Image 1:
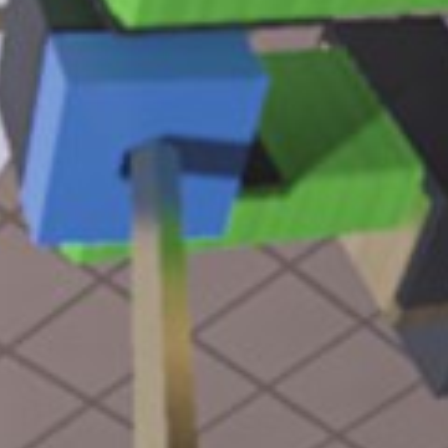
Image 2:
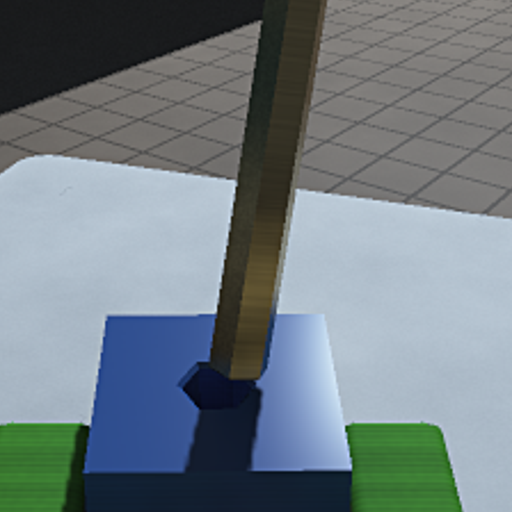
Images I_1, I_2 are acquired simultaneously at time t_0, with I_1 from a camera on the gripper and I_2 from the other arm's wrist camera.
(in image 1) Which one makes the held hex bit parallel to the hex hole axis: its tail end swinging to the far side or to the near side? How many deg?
15° to the far side
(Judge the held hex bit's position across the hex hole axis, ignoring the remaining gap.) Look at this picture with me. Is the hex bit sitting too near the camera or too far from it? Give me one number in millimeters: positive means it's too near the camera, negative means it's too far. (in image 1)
+1.6 mm
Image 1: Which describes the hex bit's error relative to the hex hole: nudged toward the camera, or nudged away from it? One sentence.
It's nudged toward the camera.
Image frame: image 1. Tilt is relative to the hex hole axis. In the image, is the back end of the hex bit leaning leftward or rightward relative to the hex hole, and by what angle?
Leftward, 10°
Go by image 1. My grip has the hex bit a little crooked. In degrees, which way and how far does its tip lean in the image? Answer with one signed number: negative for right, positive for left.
-10°
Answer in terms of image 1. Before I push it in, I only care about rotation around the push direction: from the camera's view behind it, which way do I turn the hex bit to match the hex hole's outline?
Clockwise
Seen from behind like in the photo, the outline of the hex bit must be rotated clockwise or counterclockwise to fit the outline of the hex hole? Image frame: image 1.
clockwise
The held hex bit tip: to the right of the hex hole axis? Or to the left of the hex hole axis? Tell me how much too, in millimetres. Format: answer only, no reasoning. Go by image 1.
0.6 mm right
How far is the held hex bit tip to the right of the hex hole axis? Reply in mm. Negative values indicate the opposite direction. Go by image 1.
0.6
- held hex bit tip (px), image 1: [155, 160]
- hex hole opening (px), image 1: [149, 164]
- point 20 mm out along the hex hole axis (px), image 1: [209, 324]
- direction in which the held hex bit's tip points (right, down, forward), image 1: [0.00, -0.48, 0.88]
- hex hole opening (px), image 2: [216, 384]
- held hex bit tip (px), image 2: [237, 370]
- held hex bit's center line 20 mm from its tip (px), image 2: [275, 134]
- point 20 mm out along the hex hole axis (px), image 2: [216, 171]
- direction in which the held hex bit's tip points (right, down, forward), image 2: [-0.15, 0.98, 0.14]
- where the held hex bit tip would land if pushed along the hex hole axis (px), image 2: [237, 383]
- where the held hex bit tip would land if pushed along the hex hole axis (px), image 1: [151, 150]
